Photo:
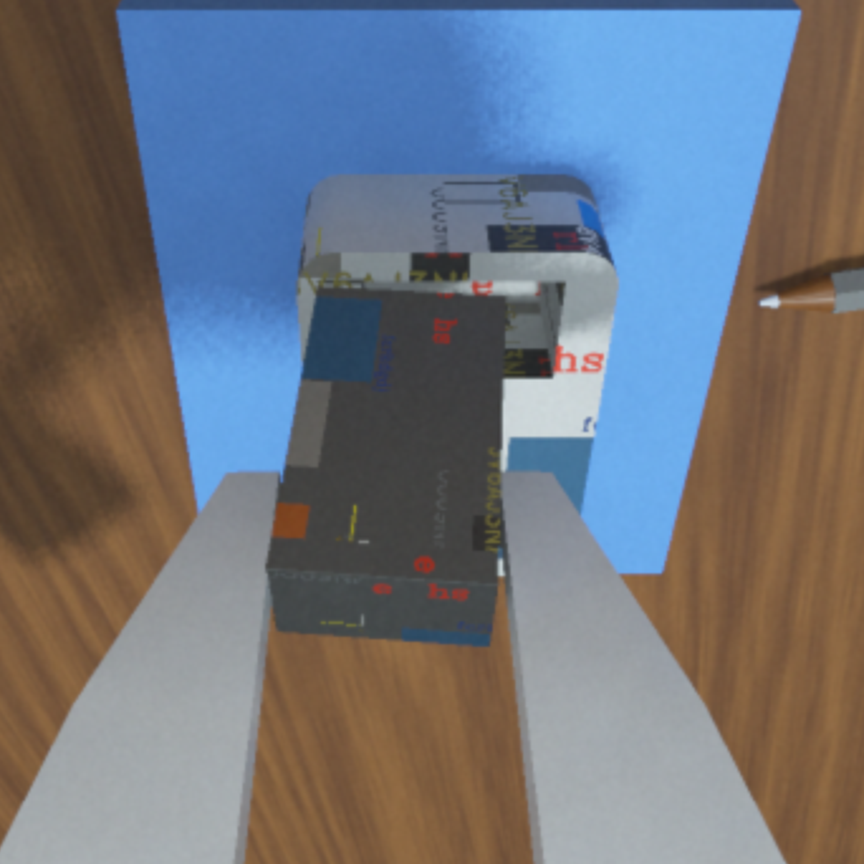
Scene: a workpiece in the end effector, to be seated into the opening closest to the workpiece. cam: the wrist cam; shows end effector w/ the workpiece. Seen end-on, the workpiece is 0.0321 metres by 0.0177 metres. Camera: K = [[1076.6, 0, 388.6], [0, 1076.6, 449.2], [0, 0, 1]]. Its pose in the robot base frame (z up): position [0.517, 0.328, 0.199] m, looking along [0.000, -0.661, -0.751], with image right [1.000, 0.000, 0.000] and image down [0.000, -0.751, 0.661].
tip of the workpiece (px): (410, 327)
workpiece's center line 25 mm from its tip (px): (399, 436)
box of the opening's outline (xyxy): [361, 282, 565, 378]
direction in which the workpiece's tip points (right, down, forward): [0.09, -0.78, 0.62]
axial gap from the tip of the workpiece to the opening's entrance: 3 mm
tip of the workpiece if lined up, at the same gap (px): (461, 341)
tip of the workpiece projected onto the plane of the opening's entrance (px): (410, 317)
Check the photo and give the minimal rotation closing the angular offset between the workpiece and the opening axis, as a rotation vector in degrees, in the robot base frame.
[-10, 5, 0]
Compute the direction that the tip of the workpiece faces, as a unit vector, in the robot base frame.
[0.09, 0.17, -0.98]
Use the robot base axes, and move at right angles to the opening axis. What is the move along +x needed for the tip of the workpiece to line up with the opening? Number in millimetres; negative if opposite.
9
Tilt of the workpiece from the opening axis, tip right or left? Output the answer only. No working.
right
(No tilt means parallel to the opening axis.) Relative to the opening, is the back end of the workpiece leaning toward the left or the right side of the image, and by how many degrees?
Toward the left side, 5.6 degrees
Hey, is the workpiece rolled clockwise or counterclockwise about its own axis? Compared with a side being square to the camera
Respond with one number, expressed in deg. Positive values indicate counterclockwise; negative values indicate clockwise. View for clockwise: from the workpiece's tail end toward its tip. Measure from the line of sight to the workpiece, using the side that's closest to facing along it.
3.7
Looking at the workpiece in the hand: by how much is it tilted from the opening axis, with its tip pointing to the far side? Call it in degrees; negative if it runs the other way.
-9.7
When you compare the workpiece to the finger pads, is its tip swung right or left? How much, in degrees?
4.9° right
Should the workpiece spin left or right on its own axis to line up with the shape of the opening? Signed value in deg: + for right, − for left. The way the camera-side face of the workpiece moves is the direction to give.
0.0
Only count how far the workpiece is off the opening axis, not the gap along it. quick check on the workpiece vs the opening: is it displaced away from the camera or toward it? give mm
toward the camera, 4 mm
